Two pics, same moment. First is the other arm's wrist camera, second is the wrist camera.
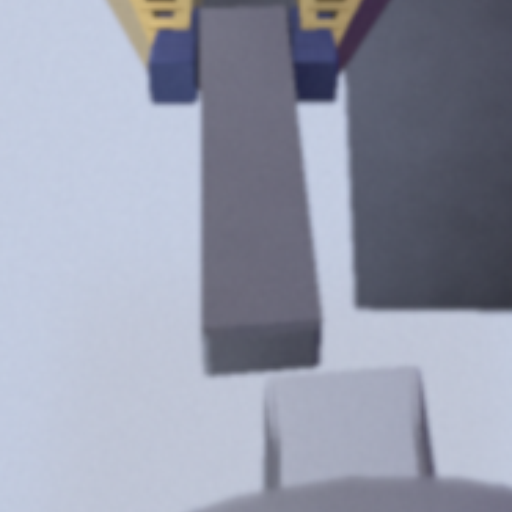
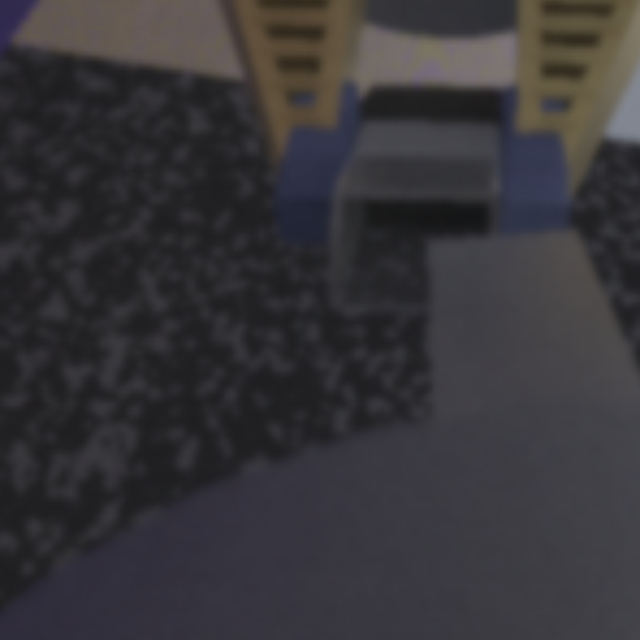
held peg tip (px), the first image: (262, 353)
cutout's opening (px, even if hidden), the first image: (344, 405)
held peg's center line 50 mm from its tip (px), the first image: (248, 125)
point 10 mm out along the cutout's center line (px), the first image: (340, 346)
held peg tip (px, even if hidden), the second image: (505, 285)
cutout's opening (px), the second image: (414, 251)
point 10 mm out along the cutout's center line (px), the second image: (409, 277)
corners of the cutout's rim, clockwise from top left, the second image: (341, 197), (490, 200), (487, 306), (338, 302)
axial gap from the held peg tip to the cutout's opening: 10.2 mm
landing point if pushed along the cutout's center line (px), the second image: (505, 258)
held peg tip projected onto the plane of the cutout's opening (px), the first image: (262, 414)

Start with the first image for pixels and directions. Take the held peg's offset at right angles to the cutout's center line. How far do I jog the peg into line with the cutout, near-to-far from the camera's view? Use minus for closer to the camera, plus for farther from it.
-1.1 mm

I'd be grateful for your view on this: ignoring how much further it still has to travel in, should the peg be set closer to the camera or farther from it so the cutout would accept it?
closer

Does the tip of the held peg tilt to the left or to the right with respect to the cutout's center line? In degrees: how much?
right, 4°

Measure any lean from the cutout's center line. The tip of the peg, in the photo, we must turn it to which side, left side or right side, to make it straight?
left

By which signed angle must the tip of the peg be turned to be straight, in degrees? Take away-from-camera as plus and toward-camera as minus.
-4°
